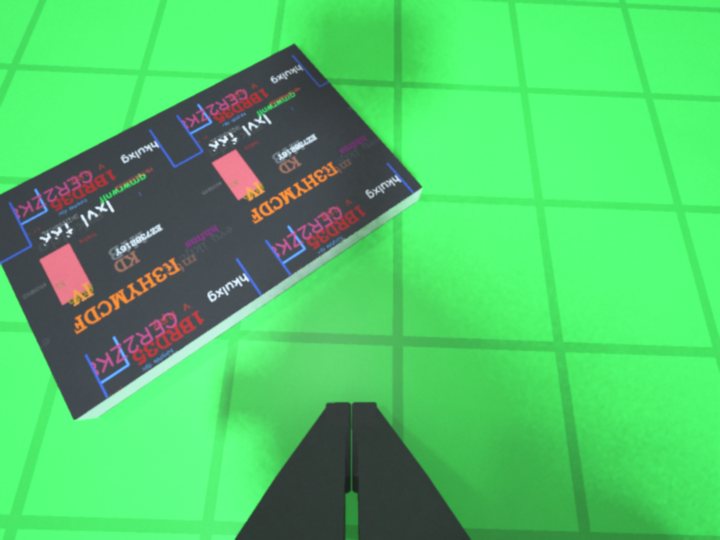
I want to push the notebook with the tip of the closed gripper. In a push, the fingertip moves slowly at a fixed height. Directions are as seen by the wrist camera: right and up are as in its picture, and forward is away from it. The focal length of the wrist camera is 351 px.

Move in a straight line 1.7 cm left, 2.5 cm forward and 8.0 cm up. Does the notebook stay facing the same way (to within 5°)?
No
